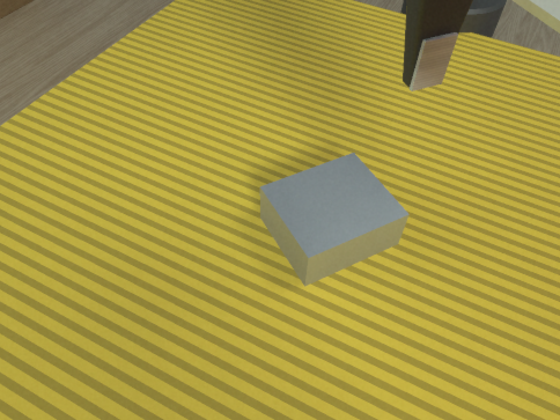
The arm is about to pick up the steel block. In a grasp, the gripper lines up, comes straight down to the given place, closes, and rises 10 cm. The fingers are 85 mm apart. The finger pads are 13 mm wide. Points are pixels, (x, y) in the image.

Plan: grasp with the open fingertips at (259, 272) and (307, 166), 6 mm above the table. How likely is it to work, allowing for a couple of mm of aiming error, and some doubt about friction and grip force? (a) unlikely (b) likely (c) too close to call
a
